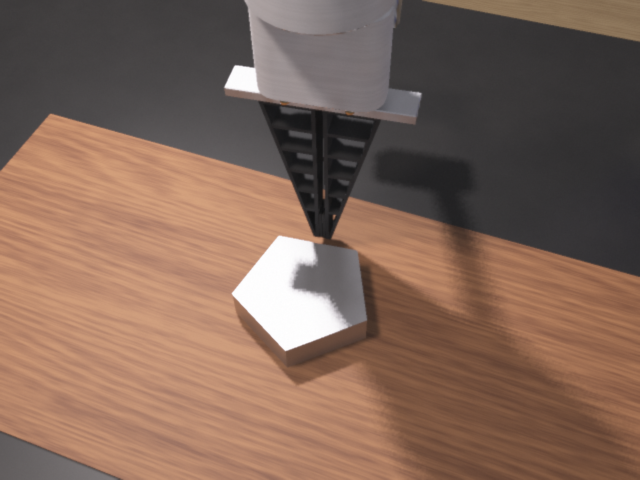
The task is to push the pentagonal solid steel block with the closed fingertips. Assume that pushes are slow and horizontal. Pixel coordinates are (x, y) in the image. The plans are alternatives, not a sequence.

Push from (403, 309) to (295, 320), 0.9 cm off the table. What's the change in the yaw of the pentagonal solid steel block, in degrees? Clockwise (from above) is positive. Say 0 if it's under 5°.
35

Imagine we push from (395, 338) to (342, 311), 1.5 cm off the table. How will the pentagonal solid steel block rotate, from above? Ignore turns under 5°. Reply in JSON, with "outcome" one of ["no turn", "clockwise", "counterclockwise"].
{"outcome": "no turn"}

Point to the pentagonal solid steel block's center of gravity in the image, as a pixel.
(304, 297)

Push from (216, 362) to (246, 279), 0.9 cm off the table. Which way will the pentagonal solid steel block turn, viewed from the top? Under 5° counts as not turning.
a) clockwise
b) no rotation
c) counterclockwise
a

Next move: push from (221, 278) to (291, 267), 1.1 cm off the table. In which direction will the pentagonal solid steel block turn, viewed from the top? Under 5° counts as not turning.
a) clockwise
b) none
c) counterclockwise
a

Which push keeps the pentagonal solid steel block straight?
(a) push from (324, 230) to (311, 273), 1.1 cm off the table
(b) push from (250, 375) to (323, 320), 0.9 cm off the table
(a)

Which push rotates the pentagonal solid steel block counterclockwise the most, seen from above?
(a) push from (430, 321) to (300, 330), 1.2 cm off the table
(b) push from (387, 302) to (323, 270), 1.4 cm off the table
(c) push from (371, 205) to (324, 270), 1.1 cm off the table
(b)

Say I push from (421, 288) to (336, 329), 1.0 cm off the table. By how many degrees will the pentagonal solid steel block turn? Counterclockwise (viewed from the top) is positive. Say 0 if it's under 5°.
-28
